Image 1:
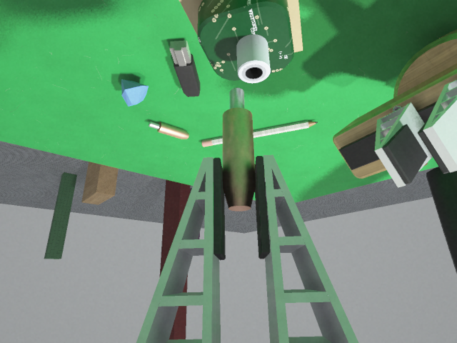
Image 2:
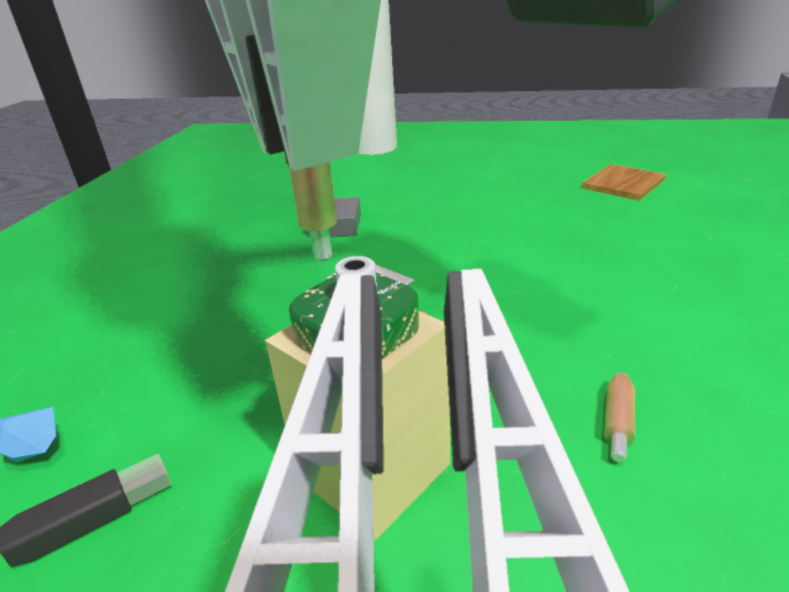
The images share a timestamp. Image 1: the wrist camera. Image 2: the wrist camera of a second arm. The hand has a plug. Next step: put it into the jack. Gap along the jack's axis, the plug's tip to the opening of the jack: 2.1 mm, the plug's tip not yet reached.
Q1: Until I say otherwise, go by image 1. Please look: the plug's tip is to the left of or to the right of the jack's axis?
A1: Left
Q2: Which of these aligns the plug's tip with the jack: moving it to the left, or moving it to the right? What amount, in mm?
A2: 6.6 mm right
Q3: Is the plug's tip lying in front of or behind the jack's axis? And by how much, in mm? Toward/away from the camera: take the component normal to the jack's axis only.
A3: 6.5 mm behind
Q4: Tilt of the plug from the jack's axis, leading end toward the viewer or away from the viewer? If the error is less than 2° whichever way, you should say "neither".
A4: neither
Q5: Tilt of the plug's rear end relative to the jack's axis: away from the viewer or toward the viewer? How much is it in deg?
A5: 0°
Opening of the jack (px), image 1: (253, 73)
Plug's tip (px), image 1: (236, 90)
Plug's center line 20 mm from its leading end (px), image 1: (237, 138)
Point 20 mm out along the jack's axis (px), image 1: (257, 122)
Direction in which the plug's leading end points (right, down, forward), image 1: [-0.01, -0.93, 0.38]
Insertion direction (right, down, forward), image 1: [-0.03, -0.93, 0.37]
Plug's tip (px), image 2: (323, 257)
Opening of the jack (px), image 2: (354, 265)
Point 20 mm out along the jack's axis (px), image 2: (347, 200)
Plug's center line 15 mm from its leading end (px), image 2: (316, 209)
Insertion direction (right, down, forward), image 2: [0.06, 0.85, 0.53]
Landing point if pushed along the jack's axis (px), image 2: (324, 264)
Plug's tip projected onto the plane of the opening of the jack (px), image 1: (236, 86)
